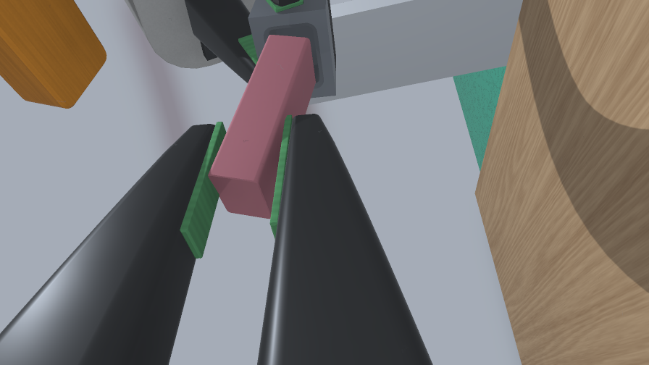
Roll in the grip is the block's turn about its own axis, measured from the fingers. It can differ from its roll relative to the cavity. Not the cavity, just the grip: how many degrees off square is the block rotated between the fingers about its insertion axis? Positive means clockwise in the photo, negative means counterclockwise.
3°
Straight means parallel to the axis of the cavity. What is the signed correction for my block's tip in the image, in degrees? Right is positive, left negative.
-8°
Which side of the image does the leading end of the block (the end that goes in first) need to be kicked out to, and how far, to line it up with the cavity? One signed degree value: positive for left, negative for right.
8°
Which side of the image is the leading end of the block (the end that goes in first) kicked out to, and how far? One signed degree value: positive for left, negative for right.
-8°
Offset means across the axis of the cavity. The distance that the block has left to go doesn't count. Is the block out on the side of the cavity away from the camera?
No
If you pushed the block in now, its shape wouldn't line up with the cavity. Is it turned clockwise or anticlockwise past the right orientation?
It's turned clockwise past it.
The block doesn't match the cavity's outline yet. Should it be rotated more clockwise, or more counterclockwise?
It should be rotated more counterclockwise.
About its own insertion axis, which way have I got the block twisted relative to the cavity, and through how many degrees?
Clockwise, through 4 degrees.
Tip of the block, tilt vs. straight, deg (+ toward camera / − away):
19°
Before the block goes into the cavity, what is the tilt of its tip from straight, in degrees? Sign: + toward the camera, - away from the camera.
+19°
